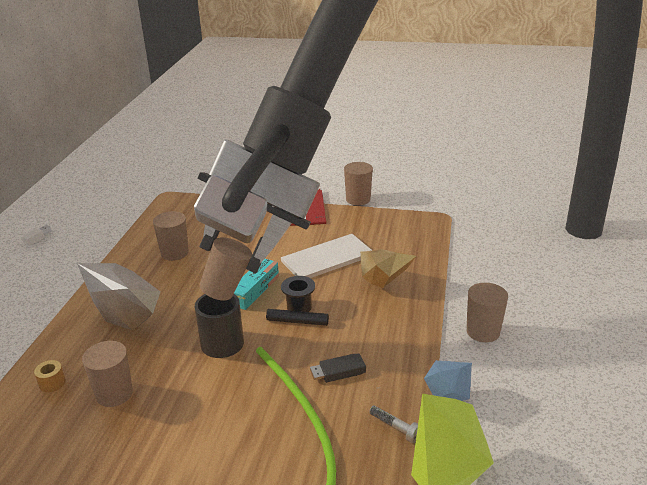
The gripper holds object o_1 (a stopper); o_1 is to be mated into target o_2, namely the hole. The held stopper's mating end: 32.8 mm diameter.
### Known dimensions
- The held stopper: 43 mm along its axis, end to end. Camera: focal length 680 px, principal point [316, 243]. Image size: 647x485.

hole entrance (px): [217, 303]
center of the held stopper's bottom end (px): [216, 289]
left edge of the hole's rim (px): [197, 306]
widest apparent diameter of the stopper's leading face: 35 px
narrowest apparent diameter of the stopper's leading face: 17 px
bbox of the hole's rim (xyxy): [197, 292, 236, 315]
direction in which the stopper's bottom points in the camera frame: [-0.39, 0.84, 0.39]
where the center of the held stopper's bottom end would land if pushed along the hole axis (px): [217, 301]
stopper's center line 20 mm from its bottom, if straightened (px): [213, 271]
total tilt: 26°
